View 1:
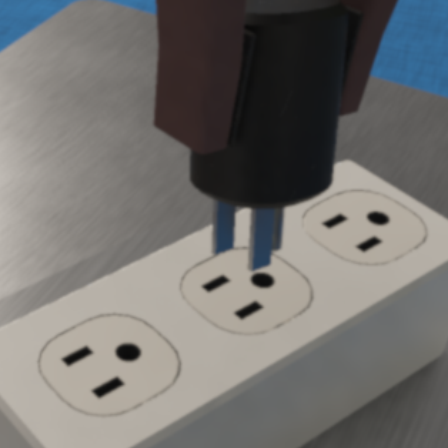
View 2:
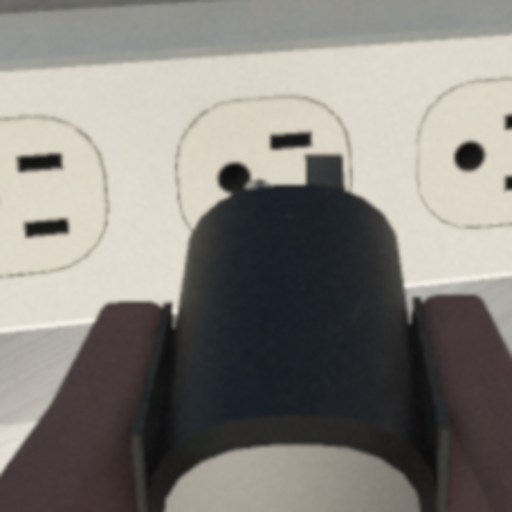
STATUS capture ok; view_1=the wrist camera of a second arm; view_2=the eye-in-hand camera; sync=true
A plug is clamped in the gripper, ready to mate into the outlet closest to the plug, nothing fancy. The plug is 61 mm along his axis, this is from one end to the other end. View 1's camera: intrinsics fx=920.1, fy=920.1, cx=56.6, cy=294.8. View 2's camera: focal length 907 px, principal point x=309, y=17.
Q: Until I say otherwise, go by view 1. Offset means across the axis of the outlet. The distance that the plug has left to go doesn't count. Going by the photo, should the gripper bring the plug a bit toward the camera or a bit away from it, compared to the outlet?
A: A bit away from the camera, 5 mm.

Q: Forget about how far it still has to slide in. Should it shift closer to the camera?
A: No

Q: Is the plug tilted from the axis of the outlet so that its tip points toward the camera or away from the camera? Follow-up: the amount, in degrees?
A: Toward, 16°

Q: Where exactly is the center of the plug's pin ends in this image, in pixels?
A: x=255, y=254

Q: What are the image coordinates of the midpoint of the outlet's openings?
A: x=246, y=288

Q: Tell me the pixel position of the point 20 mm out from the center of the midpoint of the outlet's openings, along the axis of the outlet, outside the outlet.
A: x=256, y=230

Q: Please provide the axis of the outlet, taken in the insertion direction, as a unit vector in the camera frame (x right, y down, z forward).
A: [0.02, 0.73, 0.68]

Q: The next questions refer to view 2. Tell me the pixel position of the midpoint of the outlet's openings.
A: x=265, y=175

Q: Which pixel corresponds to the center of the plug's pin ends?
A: x=293, y=187

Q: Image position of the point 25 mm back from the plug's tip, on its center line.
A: x=293, y=293

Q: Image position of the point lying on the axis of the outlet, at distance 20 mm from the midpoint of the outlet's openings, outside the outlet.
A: x=277, y=220

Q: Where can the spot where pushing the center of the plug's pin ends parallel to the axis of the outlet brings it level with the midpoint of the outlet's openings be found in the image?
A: x=282, y=153

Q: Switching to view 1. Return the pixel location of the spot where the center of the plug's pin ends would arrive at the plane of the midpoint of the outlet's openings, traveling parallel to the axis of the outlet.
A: x=247, y=302
